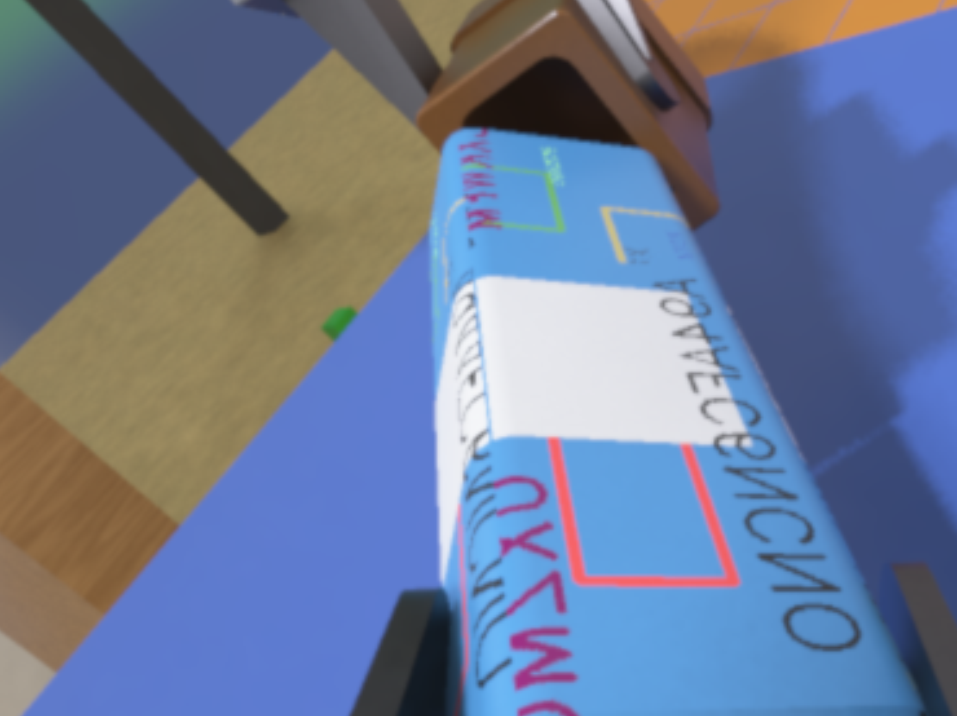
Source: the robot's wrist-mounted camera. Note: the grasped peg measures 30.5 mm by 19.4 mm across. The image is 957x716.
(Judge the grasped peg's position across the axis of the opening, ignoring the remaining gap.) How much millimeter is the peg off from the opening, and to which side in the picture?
3 mm to the left

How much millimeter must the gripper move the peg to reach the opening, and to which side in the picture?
3 mm to the right

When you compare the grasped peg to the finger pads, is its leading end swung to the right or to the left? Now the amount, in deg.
left, 10°

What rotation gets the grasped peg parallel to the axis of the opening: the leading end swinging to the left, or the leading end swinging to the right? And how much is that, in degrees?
right, 11°

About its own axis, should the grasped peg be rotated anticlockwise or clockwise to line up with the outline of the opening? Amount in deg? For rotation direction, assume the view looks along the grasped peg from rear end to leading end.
clockwise, 41°

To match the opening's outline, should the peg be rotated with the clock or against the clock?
with

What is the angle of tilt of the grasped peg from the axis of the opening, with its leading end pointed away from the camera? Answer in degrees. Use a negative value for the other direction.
-1

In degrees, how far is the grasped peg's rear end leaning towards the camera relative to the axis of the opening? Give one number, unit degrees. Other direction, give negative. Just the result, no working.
-1

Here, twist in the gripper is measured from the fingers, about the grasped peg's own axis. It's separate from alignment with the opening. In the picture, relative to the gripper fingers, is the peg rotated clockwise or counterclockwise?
It's rotated clockwise.

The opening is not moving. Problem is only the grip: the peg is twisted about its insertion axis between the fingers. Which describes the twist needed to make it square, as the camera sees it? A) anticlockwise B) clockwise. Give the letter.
A

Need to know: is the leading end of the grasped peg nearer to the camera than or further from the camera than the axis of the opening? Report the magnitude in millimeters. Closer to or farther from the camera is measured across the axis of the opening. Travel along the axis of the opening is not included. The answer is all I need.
further, 4 mm

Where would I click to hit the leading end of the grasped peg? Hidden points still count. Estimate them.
(545, 199)

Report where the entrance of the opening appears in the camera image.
(570, 165)

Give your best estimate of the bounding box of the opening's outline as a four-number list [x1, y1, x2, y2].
[449, 45, 687, 279]

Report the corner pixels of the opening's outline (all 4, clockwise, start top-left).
(449, 125), (558, 45), (687, 205), (582, 279)

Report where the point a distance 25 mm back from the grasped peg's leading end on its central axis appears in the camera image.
(566, 284)

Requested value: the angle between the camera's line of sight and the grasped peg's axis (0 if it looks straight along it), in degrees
25°

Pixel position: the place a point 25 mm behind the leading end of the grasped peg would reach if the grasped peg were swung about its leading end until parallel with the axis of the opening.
(529, 275)

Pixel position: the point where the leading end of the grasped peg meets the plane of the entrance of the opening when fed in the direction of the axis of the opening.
(547, 185)

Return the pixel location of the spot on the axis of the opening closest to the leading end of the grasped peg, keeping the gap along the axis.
(568, 179)
